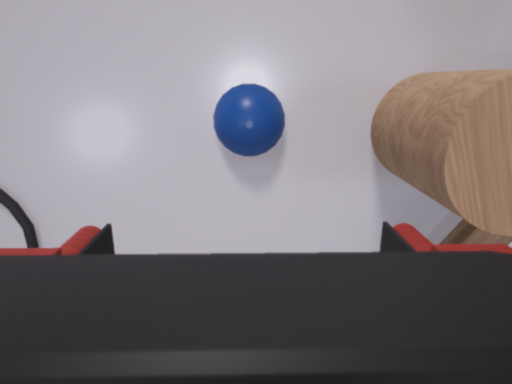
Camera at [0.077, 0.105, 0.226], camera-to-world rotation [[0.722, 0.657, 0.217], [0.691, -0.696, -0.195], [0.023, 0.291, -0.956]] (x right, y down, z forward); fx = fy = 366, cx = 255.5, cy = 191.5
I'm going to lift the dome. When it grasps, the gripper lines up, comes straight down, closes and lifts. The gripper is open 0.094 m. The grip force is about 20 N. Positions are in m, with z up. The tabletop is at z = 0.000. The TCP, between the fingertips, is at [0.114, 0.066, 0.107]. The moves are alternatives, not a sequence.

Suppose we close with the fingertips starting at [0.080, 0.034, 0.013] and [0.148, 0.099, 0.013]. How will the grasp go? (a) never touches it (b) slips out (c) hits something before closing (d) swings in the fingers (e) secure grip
a

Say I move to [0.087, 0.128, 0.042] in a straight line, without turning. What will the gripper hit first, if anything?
The cylinder

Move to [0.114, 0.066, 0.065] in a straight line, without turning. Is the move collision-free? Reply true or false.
true
